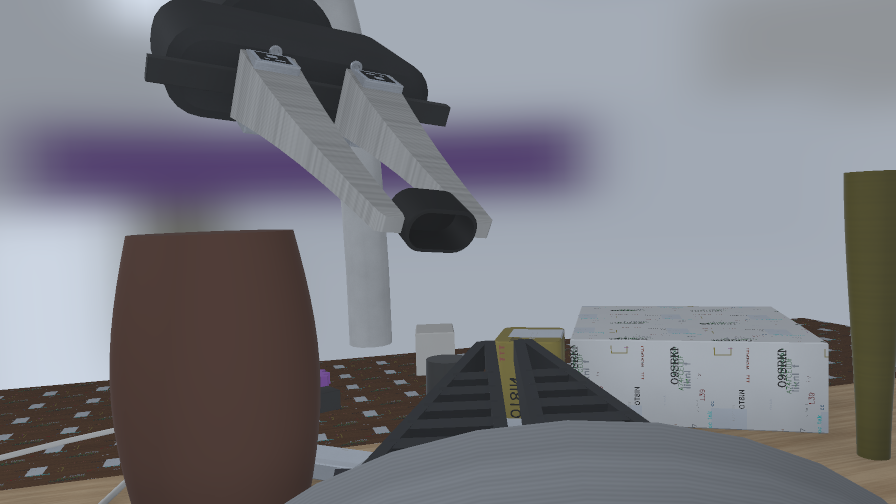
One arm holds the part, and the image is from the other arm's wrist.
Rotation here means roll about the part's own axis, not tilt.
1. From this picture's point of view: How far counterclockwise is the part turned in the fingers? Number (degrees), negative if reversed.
0
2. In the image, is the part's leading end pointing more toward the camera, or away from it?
Toward
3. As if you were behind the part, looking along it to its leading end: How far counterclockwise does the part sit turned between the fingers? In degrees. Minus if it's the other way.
0
